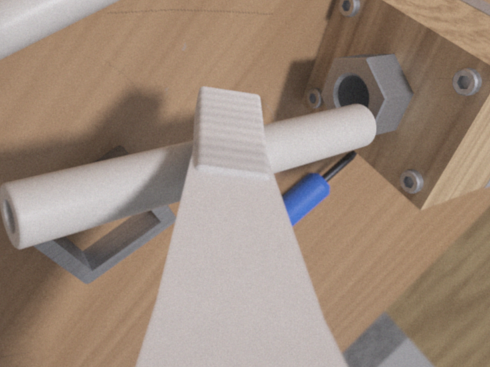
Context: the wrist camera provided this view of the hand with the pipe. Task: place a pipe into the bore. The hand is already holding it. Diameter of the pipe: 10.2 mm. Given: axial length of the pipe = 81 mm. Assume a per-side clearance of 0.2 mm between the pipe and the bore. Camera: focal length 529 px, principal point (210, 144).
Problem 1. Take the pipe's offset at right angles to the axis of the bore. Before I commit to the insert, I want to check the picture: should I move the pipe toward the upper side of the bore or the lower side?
Move it toward the upper side in the picture.
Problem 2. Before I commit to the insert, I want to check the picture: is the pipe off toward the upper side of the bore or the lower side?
It's off toward the lower side in the picture.
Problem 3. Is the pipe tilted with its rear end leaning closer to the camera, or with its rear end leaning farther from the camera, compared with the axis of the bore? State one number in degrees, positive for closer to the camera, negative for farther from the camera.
4
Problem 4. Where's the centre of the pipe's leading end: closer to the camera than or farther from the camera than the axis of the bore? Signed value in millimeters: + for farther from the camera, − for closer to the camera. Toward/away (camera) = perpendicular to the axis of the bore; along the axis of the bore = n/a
-7.1
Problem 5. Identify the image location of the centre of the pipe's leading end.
(358, 125)
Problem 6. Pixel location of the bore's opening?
(350, 96)
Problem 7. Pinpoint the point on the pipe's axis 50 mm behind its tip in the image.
(180, 172)
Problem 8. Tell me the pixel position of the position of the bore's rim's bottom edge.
(354, 117)
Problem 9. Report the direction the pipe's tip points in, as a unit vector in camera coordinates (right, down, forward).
[0.81, -0.19, 0.56]
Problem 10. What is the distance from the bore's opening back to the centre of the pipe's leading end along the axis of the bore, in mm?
6.8 mm
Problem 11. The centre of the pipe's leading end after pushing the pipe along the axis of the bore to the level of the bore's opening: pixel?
(377, 120)
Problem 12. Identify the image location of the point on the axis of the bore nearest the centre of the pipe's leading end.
(331, 100)
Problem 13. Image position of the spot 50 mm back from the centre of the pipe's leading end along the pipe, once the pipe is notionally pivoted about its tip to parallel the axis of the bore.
(170, 168)
